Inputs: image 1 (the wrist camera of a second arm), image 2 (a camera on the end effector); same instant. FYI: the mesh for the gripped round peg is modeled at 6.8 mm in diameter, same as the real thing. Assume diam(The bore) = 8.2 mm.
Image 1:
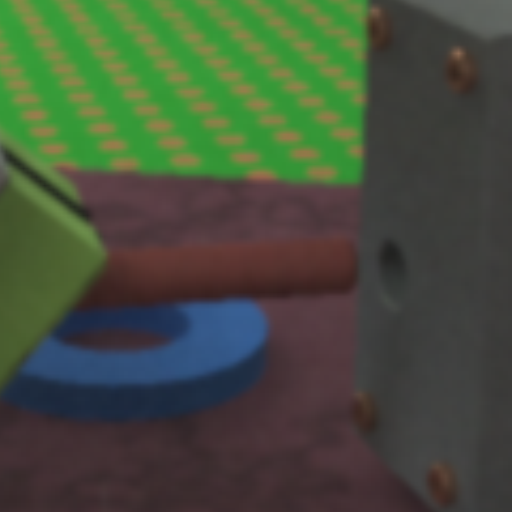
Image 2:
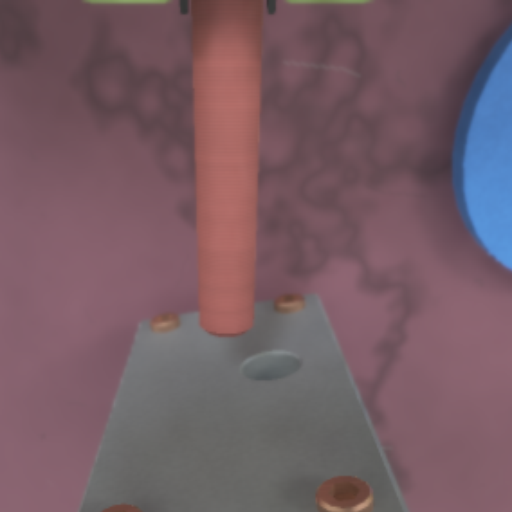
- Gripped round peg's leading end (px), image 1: [352, 265]
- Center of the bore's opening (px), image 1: [391, 275]
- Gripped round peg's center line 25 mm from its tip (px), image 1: [149, 277]
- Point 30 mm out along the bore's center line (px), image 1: [166, 303]
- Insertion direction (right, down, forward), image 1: [0.94, -0.06, 0.35]
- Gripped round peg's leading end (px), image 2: [226, 329]
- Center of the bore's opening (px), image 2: [270, 364]
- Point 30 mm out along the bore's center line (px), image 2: [239, 120]
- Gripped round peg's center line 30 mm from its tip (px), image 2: [227, 37]
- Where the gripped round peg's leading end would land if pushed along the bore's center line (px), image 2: [235, 383]
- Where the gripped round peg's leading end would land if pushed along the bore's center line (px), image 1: [411, 257]
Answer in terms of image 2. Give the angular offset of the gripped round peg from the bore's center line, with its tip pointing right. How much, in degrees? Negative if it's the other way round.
-9
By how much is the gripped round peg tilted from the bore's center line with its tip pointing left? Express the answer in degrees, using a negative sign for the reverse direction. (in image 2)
9
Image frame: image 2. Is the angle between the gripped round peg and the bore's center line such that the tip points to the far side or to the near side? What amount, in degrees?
0 deg
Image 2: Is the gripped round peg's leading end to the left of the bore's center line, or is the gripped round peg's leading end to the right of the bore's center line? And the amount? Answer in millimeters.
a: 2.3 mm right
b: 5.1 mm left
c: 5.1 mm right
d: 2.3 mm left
b
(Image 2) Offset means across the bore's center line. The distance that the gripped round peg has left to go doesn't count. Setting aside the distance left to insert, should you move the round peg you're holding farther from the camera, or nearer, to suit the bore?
Farther
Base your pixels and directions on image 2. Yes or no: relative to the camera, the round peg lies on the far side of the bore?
No
